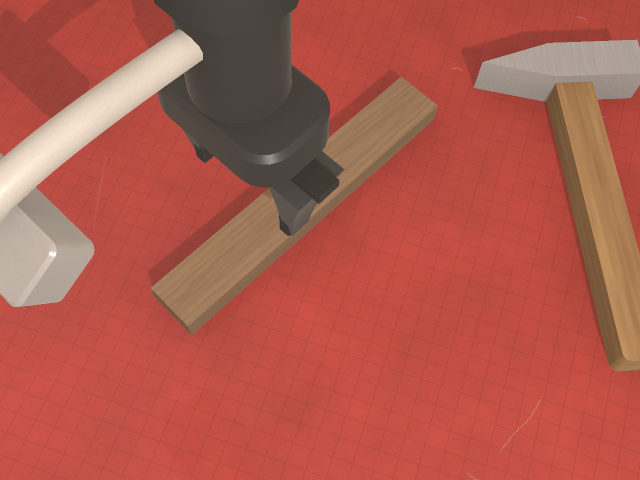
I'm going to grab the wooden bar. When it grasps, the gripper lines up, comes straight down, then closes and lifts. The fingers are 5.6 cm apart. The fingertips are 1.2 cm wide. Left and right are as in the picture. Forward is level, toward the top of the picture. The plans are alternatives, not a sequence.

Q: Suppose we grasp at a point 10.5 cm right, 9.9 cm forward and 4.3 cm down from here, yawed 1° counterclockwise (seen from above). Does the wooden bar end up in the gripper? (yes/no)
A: no

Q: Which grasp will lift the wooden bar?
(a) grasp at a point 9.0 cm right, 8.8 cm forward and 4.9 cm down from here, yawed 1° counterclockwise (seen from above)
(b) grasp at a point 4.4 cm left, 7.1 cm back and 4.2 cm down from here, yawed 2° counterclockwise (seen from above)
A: (a)

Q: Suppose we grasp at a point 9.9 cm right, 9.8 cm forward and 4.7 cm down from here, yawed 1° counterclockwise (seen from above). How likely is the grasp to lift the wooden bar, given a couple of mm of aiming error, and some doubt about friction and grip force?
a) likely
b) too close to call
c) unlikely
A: a

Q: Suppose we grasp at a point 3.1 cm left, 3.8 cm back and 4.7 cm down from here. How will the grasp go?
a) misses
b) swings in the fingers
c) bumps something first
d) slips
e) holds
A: e

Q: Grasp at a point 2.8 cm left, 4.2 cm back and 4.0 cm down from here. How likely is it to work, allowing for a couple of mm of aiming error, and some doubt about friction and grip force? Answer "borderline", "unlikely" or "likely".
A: borderline
